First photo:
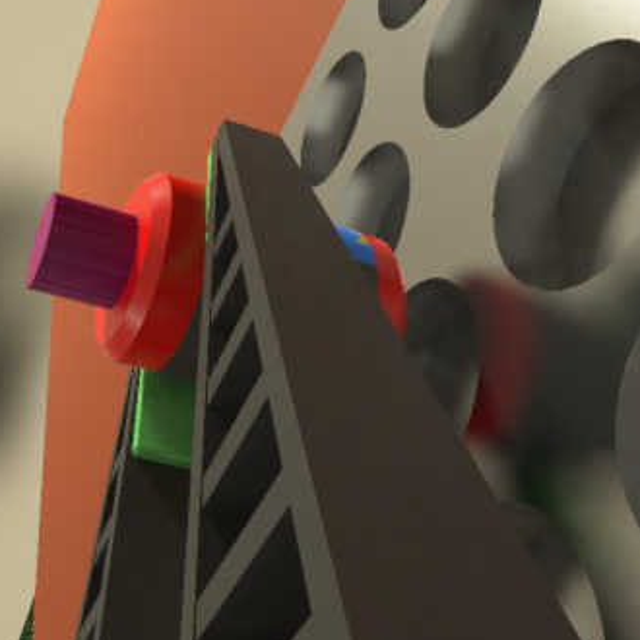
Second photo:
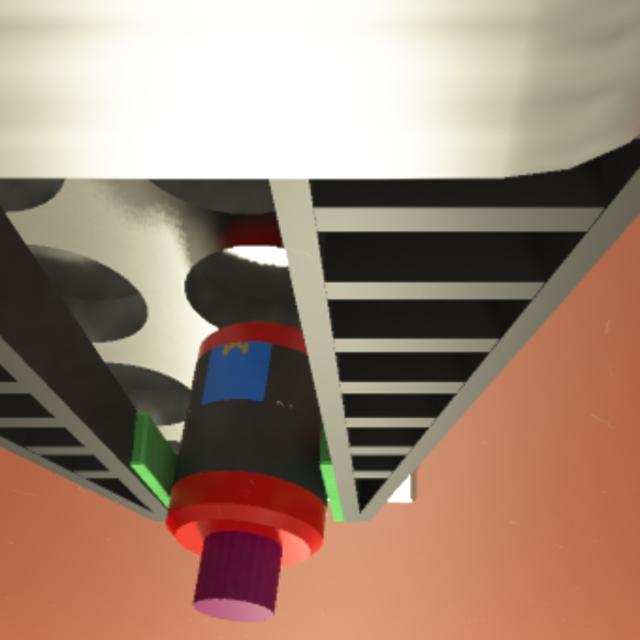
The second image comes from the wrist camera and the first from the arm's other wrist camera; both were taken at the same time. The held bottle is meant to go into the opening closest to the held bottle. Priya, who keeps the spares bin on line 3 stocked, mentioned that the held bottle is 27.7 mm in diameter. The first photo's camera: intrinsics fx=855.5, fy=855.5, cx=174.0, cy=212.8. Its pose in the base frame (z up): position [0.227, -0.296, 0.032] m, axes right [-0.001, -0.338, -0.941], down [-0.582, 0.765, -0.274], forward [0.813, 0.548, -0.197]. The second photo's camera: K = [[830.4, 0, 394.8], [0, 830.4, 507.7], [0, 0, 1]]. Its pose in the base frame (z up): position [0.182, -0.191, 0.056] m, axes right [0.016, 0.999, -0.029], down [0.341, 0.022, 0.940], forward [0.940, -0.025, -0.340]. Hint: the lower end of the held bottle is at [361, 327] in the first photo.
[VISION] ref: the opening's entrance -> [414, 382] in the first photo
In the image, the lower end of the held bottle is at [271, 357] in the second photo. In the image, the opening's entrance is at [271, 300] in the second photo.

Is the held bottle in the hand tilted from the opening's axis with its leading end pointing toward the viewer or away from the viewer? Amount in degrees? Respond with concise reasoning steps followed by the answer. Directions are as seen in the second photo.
Leading end at [271, 357]
50 mm back along its center line: [234, 604]
If it were straight, that would be at [249, 609]
The difference has a component of 3.0 px toward the viewer
At about 1.27 px/mm, that's 3.0 / 1.27 = 2.4 mm
Its back end leans asin(2.4 / 50) = 3° that way, so its leading end points away from the viewer
=> Away, 3 deg
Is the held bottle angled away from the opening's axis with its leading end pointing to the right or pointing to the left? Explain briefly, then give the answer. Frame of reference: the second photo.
Leading end at [271, 357]
50 mm back along its center line: [234, 604]
If it were straight, that would be at [249, 609]
The difference has a component of 14.9 px to the left
At about 5.87 px/mm, that's 14.9 / 5.87 = 2.5 mm
Its back end leans asin(2.5 / 50) = 3° that way, so its leading end points to the right
=> Right
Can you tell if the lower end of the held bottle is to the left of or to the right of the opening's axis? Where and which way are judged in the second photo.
Right
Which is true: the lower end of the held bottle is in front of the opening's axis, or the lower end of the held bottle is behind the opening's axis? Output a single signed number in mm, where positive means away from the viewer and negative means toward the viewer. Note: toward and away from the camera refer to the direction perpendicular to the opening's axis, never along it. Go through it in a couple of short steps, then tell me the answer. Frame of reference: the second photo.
The second photo: leading end at [271, 357], opening at [271, 300]
The first photo: leading end at [361, 327], opening at [414, 382]
Let g be the gap along the axis, d the offset away from the second photo's camera, and s the offset to the right in the second photo
s ≈ 1.2 mm
In the second photo it looks 10.8 mm out along the axis: 0.84 g + 0.55 d = 10.8
In the first photo it looks -6.0 mm across the axis (down is positive): -0.79 d + 0.61 s = -6.0
Solving: g = 7.3 mm, d = 8.5 mm
=> +8.5
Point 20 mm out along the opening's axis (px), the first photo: [290, 349]
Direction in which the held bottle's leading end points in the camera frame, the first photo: [0.93, 0.27, 0.26]
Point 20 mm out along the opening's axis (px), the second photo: [262, 395]
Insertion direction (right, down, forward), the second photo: [0.03, -0.94, 0.34]
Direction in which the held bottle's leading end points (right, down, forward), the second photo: [0.07, -0.92, 0.39]
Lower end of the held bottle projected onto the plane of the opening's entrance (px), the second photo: [274, 325]
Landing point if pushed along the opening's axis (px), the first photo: [403, 338]
